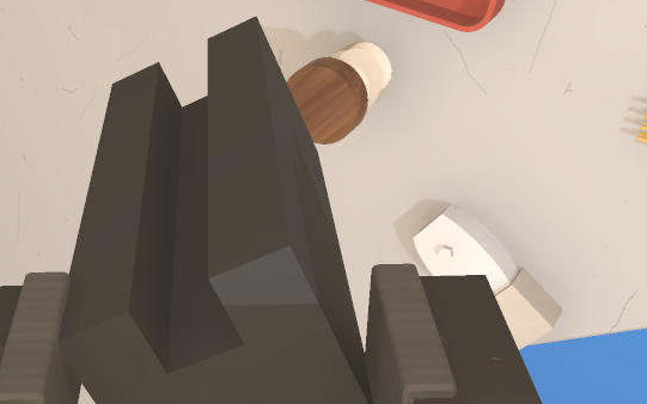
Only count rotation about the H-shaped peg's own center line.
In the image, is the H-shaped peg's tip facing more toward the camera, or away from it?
away
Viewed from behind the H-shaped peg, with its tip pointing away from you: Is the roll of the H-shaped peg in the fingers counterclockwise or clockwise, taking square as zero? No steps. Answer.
counterclockwise
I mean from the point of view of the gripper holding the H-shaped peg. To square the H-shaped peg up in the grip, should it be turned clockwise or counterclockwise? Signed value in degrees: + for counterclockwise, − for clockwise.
-24
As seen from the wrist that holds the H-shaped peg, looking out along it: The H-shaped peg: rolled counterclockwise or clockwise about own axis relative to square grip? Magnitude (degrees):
24° counterclockwise
